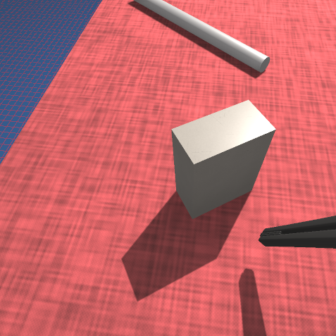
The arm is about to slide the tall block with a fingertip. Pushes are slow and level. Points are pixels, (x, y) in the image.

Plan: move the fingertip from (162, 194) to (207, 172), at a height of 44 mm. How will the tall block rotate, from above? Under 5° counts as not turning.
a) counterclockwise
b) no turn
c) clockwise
a

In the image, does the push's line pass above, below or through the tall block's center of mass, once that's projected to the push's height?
Below it

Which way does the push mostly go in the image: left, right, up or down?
right
